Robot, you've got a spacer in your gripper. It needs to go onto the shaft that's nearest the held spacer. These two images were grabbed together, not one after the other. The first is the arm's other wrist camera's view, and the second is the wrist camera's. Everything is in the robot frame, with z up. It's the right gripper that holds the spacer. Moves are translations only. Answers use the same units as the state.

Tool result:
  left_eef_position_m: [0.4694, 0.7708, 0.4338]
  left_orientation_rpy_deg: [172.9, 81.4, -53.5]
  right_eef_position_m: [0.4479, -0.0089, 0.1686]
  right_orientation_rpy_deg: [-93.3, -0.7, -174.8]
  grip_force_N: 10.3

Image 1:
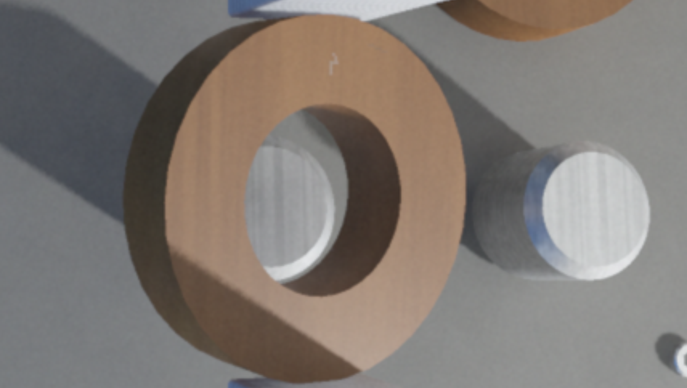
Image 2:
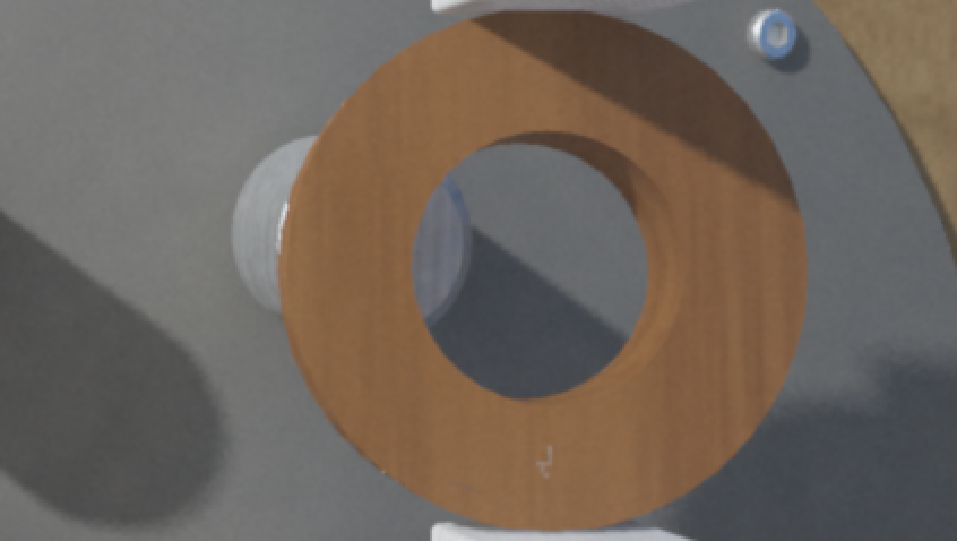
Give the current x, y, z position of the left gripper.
[0.4694, 0.7708, 0.4338]
